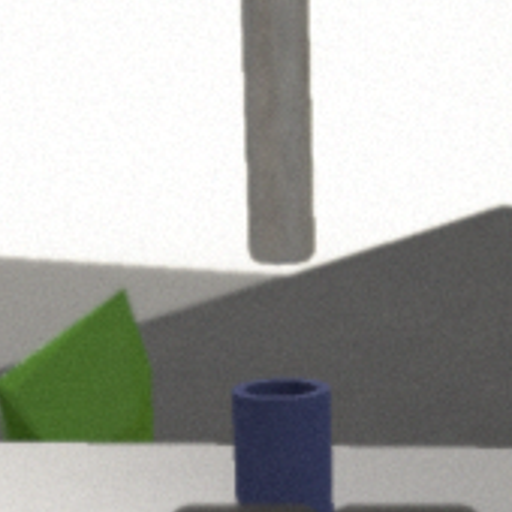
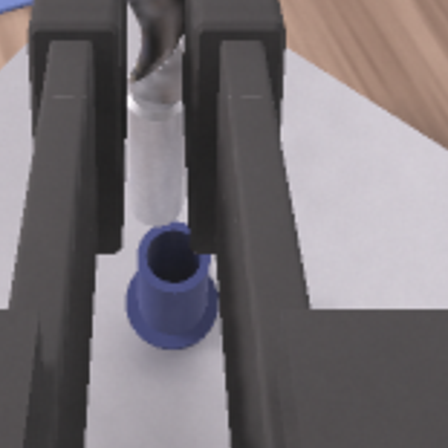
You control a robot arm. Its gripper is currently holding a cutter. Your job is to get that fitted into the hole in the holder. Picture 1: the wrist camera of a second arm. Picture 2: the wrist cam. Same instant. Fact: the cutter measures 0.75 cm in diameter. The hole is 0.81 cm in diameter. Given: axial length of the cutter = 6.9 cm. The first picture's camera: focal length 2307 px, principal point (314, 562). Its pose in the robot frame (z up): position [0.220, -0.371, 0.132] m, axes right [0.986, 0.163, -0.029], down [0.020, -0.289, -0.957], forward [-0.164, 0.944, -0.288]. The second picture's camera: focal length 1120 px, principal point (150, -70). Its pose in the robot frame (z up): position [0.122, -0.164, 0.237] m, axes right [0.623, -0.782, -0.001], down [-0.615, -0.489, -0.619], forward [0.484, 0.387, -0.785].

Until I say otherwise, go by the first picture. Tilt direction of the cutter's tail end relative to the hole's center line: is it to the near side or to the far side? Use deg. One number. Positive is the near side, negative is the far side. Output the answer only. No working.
0
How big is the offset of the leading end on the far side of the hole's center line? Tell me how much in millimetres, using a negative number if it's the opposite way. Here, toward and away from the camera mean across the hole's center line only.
3.4
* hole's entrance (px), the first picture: (280, 388)
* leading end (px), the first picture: (282, 261)
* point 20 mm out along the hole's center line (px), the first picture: (274, 207)
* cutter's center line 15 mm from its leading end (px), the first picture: (278, 123)
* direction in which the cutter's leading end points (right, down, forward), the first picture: [0.03, 0.96, 0.28]
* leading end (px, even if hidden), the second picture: (156, 203)
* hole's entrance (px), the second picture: (173, 256)
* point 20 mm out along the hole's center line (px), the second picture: (176, 197)
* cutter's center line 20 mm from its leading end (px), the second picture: (156, 134)
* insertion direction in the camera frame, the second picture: [0.00, 0.62, 0.79]
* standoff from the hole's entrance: 13.6 mm
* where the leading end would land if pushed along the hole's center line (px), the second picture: (155, 242)
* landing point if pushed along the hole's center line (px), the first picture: (286, 381)
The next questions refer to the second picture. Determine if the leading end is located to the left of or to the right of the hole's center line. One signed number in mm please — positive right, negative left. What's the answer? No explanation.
-2.7
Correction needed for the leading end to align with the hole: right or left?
right
